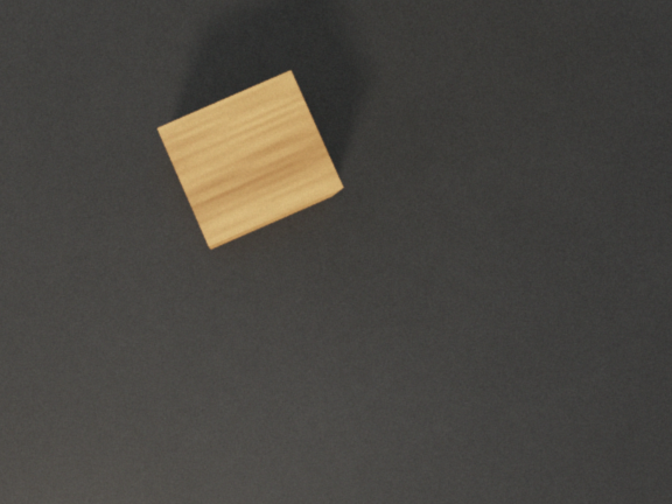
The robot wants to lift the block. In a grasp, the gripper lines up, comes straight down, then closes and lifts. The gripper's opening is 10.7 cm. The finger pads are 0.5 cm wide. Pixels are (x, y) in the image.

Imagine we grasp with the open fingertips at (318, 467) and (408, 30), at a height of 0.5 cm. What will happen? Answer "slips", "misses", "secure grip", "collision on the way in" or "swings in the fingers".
misses
